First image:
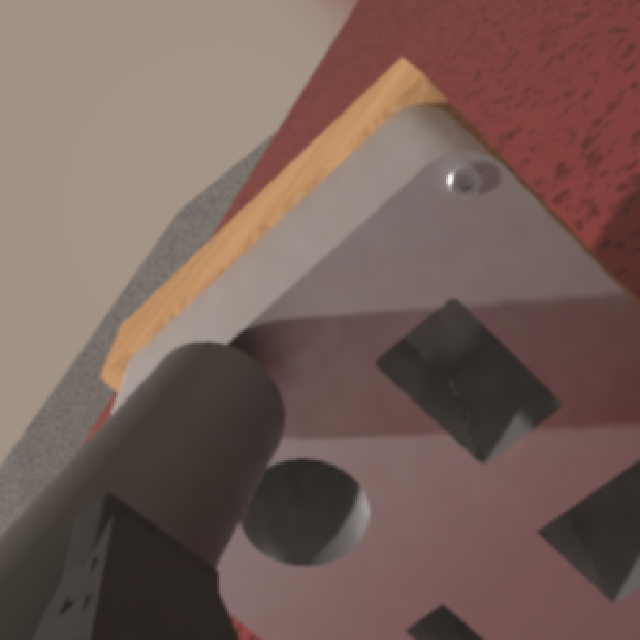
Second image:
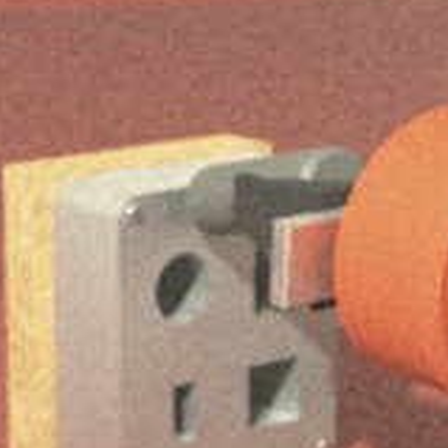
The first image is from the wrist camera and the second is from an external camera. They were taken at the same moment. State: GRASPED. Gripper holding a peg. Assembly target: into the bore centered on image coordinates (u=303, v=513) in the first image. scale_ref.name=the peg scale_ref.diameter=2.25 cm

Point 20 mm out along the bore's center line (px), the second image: (224, 300)
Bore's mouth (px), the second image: (183, 288)
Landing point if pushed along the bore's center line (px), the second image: (205, 198)
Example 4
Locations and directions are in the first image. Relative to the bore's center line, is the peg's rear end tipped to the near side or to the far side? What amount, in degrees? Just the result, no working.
1 deg to the near side
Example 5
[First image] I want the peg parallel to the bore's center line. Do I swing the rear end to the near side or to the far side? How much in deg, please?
1 deg to the far side
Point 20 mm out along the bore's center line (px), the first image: (308, 605)
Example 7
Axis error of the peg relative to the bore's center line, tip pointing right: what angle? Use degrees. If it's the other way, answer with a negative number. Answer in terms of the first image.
17
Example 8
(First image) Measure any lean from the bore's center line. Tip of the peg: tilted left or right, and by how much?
Right by 17°
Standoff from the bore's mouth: 5 mm
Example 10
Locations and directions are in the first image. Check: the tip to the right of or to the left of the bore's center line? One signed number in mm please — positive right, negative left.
-14
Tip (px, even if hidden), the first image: (221, 400)
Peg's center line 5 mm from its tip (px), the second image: (222, 199)
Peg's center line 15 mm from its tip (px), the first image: (183, 453)
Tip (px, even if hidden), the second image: (215, 200)
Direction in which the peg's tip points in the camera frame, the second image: [-0.31, 0.02, 0.95]
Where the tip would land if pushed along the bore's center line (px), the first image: (222, 383)
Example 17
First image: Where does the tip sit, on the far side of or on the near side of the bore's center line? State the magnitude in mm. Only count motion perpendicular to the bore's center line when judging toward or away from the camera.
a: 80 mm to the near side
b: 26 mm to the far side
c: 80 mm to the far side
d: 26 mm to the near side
d
